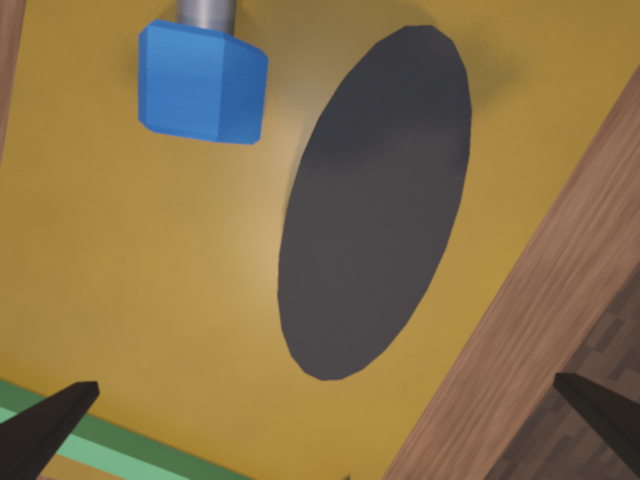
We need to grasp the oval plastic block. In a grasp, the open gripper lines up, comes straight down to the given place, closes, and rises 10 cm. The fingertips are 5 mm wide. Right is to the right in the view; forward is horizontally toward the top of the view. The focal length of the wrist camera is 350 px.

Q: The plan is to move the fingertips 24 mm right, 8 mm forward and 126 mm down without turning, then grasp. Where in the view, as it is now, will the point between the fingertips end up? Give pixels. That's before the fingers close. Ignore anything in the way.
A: (358, 217)

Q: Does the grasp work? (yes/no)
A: yes
